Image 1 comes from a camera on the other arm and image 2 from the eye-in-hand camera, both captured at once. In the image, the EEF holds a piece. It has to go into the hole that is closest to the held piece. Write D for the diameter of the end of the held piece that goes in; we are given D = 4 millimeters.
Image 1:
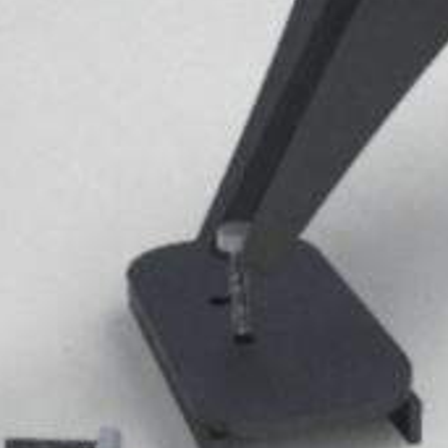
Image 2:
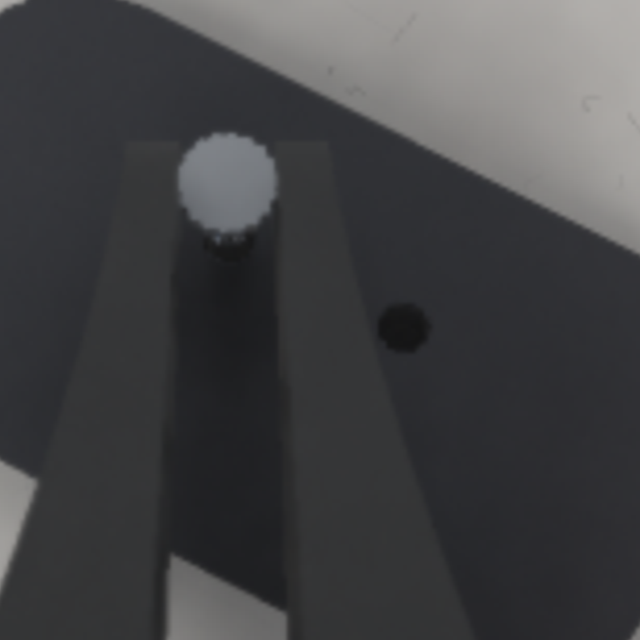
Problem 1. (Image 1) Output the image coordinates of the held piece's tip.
(241, 329)
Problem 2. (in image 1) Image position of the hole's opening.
(243, 338)
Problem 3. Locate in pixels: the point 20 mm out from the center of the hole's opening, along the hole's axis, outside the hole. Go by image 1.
(240, 263)
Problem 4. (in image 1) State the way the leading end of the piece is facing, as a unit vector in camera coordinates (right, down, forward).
[0.02, 0.85, 0.52]
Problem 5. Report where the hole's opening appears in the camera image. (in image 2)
(229, 237)
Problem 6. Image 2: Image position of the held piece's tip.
(229, 228)
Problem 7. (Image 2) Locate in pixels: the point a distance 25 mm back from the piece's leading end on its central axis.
(227, 183)
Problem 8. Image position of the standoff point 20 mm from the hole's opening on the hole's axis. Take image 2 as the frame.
(226, 203)
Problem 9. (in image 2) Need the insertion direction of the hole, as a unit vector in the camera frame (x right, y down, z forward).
[0.01, 0.29, 0.96]
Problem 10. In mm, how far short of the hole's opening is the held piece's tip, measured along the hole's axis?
3 mm
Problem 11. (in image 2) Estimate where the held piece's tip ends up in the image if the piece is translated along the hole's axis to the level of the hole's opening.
(229, 232)
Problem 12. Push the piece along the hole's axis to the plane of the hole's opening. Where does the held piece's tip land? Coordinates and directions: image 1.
(242, 339)
